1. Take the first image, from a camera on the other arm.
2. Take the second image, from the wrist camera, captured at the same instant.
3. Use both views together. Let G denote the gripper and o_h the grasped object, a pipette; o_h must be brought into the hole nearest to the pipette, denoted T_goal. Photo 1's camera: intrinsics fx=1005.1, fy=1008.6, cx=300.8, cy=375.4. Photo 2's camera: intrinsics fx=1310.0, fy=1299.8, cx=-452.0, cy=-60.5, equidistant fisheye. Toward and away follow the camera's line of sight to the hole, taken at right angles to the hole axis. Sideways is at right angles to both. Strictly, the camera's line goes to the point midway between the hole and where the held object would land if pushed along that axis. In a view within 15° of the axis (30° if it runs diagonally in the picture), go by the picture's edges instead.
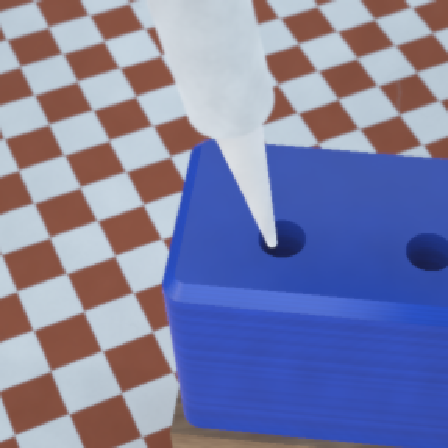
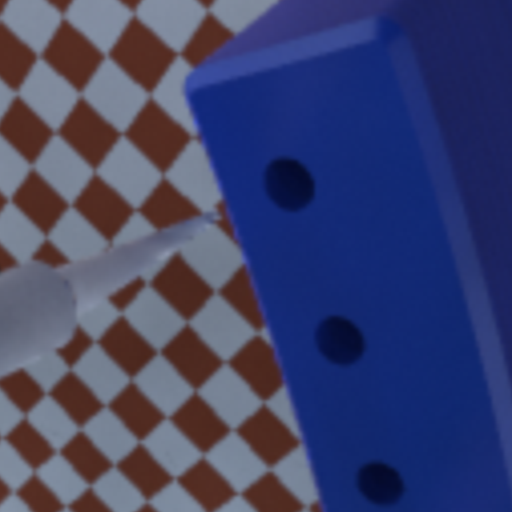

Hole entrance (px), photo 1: (282,238)
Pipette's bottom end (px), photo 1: (272,243)
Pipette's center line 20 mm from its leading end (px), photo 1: (240,135)
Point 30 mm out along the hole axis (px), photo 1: (281,46)
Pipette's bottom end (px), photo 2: (215,214)
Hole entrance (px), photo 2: (288,184)
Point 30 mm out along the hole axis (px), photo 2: (138,331)
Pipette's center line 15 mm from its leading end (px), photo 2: (118,266)
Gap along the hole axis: 6.0 mm
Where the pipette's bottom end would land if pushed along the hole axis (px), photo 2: (242,189)
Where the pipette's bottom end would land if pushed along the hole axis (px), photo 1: (272,275)

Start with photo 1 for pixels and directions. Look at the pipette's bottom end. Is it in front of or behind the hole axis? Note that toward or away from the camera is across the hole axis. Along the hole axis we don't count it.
In front

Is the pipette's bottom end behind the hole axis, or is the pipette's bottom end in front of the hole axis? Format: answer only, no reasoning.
In front

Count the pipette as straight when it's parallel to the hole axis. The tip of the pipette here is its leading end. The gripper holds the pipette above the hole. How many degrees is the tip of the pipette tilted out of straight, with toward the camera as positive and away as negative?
-7°

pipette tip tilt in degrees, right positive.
9

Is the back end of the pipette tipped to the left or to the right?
left

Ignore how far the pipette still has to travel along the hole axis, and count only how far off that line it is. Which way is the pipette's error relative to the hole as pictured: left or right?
Left

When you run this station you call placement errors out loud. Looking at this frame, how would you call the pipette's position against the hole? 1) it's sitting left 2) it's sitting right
1

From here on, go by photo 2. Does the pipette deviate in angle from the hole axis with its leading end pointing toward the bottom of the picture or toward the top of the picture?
Down

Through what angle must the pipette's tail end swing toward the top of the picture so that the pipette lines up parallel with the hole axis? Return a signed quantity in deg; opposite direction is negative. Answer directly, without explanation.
-11
